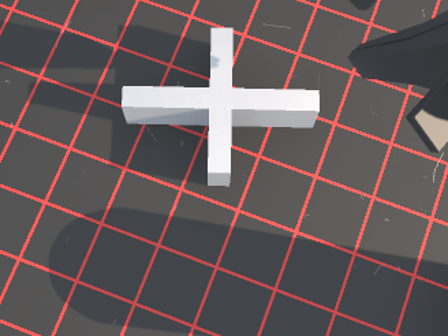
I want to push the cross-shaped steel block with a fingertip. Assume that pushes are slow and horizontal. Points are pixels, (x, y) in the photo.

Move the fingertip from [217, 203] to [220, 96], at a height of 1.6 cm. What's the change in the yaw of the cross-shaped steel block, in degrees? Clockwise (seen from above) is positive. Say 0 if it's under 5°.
0
